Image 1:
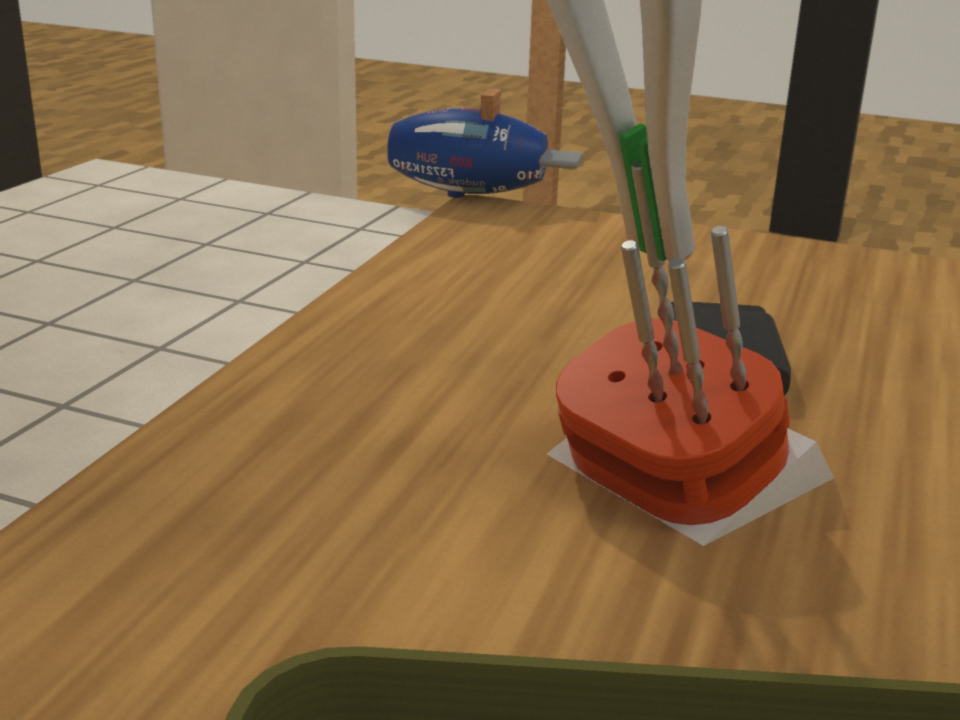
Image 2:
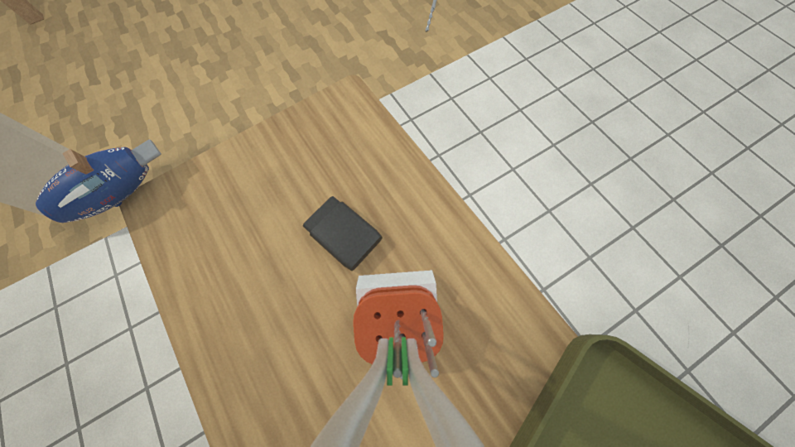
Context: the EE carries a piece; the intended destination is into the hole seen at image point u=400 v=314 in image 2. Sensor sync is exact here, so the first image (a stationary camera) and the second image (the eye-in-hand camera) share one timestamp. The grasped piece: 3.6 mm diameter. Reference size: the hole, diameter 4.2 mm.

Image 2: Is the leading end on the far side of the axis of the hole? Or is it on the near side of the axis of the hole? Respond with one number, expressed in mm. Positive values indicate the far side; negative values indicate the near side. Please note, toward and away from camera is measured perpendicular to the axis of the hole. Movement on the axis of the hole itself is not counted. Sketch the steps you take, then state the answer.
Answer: Image 2: leading end at [397, 322], hole at [400, 314]
Image 1: leading end at [675, 372], hole at [695, 365]
Let g be the gap along the axis, d the offset away from image 2's camera, and s the offset to the right in image 2
s ≈ -1.8 mm
In image 2 it looks 4.5 mm out along the axis: 0.3 g + 0.95 d + 0.02 s = 4.5
In image 1 it looks -0.9 mm out along the axis: 0.78 g - 0.41 d - 0.48 s = -0.9
Solving: g = 0.2 mm, d = 4.7 mm
So: 4.7

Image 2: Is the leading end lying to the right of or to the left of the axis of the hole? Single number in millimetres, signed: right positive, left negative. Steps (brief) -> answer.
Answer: Leading end at [397, 322], hole at [400, 314]
Gap along the axis ≈ 0.2 mm
Pushed straight in, it lands at [397, 322]
Its miss has a component of 3.1 px left
Scale that way ≈ 1.75 px/mm
Offset = 3.1 / 1.75 = 1.8 mm
So: -1.8
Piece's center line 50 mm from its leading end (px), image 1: [644, 190]
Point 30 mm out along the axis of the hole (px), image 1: [678, 261]
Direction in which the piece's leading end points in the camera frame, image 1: [0.23, 0.77, 0.60]
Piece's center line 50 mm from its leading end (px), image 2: [397, 365]
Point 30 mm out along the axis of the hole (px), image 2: [401, 334]
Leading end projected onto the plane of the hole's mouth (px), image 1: [675, 372]
